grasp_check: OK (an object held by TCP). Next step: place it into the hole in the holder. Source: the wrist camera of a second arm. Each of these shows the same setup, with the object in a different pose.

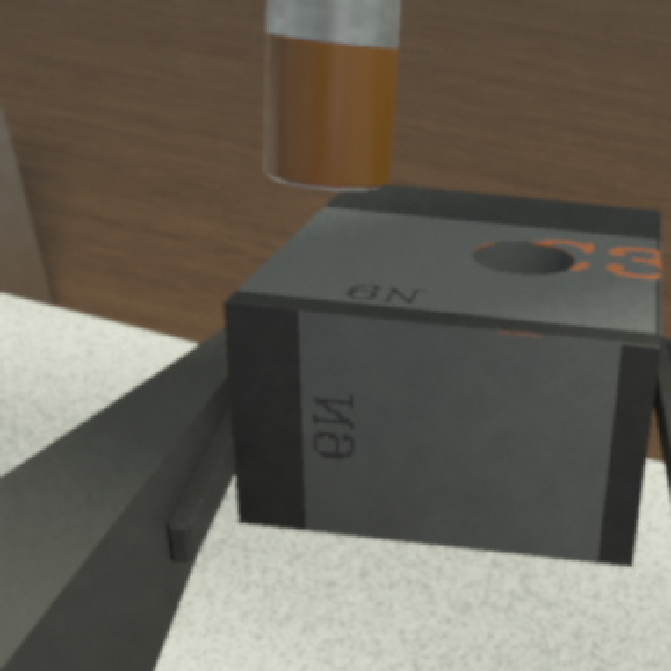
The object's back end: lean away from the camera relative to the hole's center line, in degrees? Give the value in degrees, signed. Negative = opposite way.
5
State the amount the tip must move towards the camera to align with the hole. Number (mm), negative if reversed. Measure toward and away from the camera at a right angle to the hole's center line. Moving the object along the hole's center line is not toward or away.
-16.5
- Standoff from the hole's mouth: 11.6 mm

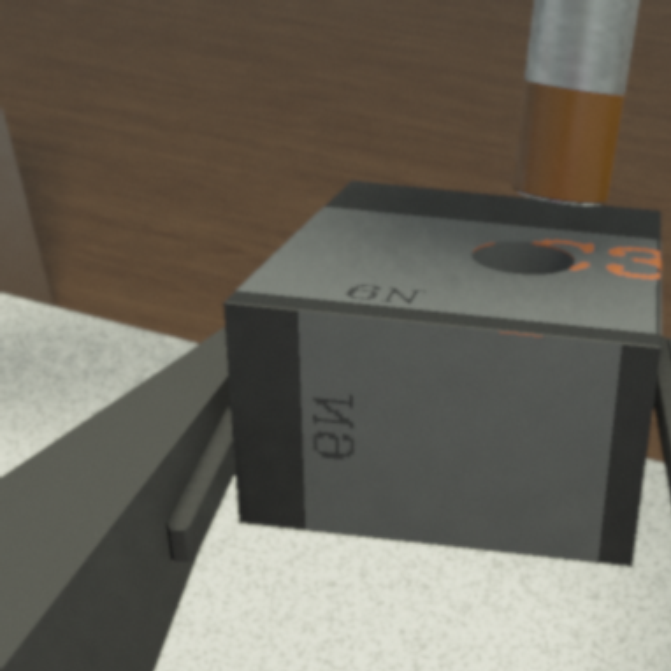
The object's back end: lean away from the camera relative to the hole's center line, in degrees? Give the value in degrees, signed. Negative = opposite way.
6
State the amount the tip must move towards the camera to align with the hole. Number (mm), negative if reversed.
5.2
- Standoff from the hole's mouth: 5.5 mm

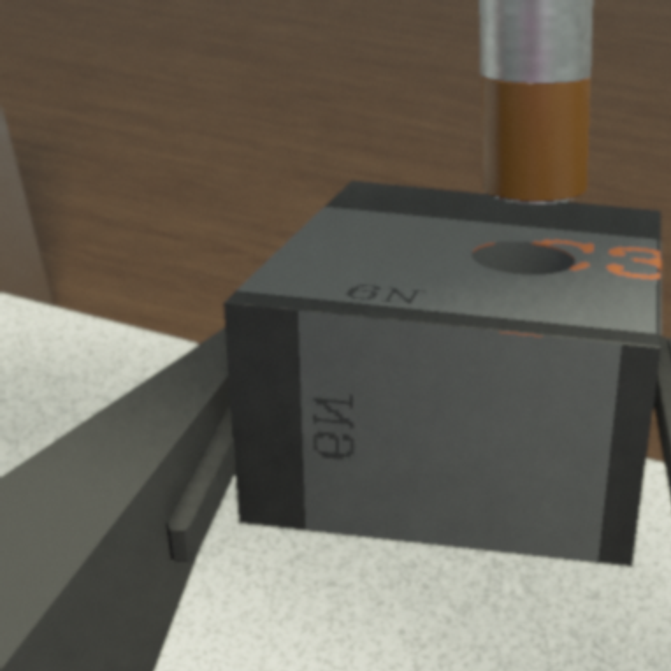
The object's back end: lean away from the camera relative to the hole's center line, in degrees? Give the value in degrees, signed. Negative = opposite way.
1
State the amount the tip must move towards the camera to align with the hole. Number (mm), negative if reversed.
-2.2
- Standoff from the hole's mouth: 7.7 mm

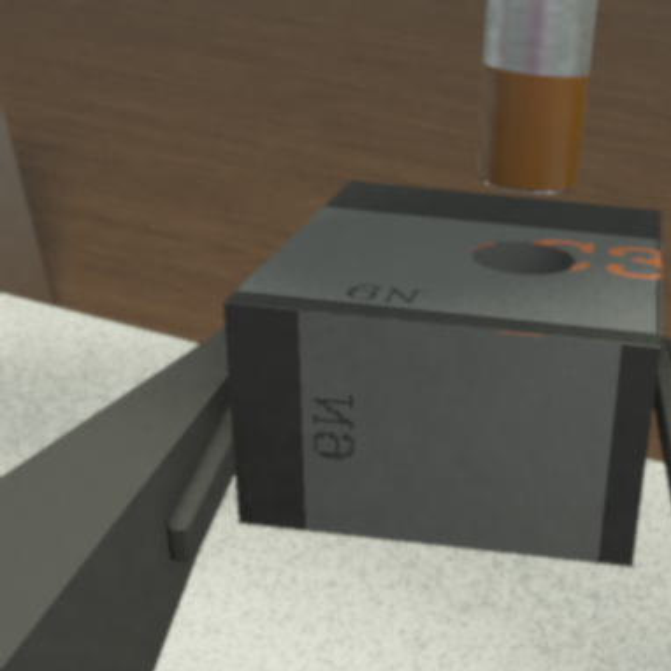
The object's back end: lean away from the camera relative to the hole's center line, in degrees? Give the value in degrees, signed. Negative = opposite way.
1
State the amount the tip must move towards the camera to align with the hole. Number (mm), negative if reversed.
1.4
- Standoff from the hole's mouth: 7.8 mm

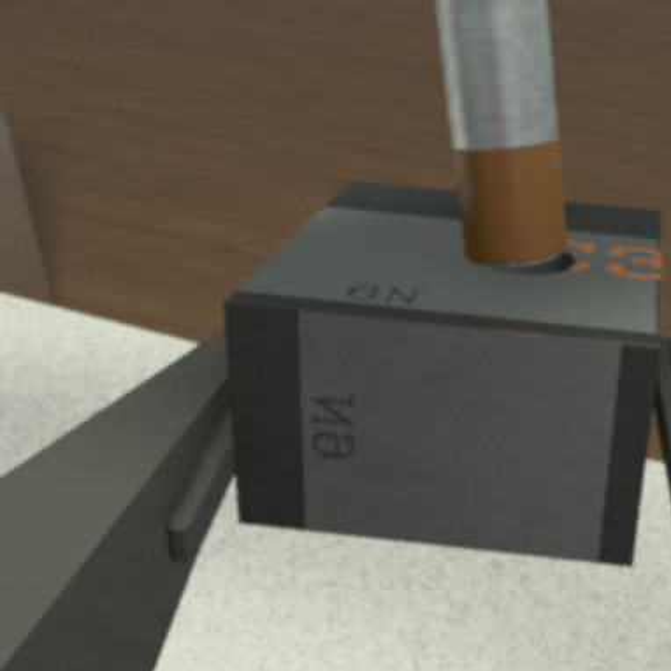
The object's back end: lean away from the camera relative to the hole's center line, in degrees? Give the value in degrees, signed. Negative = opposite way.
7
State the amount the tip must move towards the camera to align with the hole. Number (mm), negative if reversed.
-3.0
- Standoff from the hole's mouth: 1.1 mm

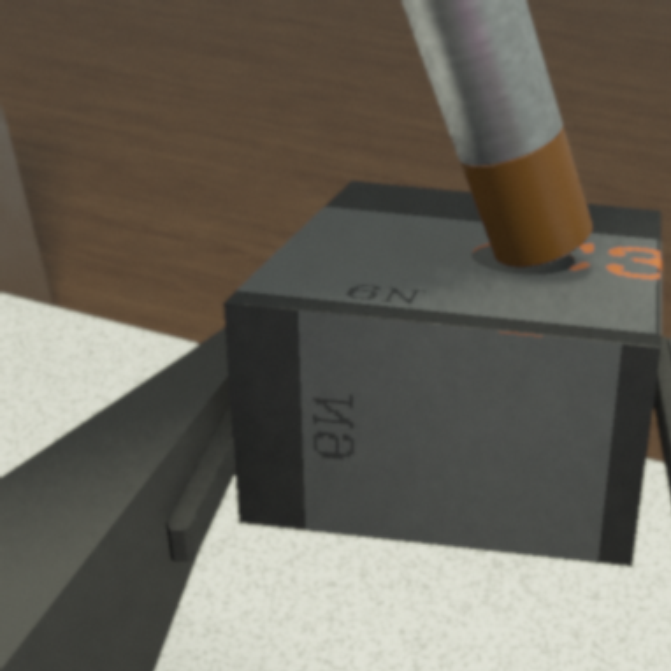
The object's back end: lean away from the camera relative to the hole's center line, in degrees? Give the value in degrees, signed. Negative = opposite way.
-9
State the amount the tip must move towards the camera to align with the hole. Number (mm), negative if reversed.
-2.9
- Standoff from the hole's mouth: 2.6 mm

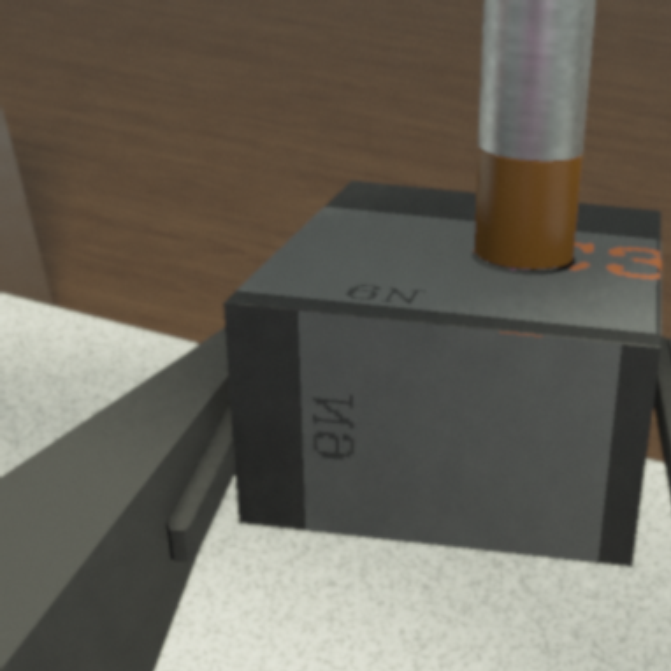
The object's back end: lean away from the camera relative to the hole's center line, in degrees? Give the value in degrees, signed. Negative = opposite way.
0
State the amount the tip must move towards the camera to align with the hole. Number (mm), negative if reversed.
0.0
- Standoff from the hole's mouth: 0.1 mm

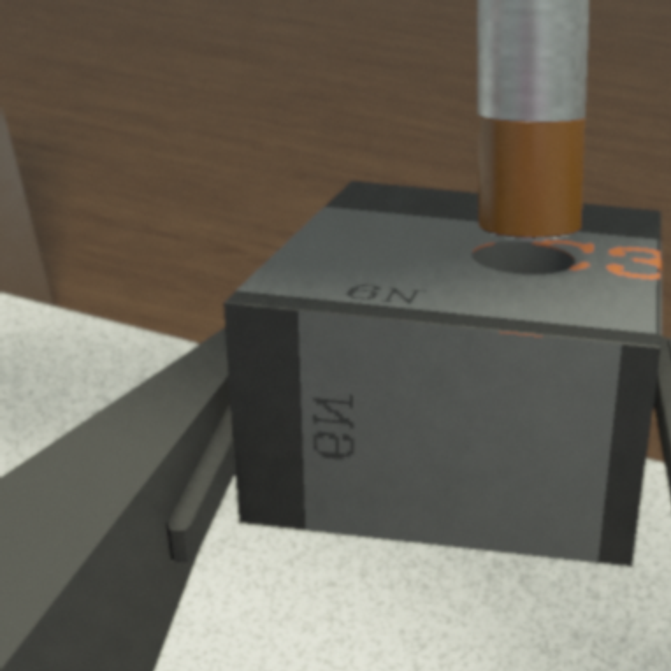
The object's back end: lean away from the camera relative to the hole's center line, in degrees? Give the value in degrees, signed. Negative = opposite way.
5
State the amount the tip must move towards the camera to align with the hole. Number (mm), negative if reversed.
-2.1
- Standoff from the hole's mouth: 3.7 mm
